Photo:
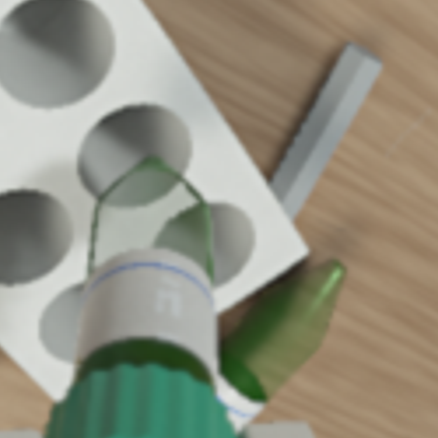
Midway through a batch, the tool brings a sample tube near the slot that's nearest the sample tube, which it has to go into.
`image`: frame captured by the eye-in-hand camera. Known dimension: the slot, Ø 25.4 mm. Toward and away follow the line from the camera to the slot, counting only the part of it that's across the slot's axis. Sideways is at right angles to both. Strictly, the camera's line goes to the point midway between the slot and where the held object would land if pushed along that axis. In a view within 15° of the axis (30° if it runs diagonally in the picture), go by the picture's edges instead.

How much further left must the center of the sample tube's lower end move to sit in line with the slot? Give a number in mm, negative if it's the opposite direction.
2.2
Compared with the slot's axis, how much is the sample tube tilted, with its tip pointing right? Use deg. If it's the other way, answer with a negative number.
15
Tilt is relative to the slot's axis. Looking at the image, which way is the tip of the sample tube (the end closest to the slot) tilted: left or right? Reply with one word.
right
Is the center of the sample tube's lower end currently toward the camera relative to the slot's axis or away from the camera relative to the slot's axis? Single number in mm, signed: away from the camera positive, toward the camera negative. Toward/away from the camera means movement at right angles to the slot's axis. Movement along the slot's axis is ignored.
-3.2
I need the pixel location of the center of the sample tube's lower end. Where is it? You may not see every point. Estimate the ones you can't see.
x=153, y=167
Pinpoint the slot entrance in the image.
x=135, y=157
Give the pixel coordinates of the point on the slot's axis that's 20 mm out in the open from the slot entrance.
x=161, y=208
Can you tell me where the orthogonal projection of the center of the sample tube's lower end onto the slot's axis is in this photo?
x=149, y=184
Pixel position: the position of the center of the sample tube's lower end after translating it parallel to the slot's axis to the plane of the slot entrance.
x=138, y=140
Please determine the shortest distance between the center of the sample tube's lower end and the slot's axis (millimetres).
3.9
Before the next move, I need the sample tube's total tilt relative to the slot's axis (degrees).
17
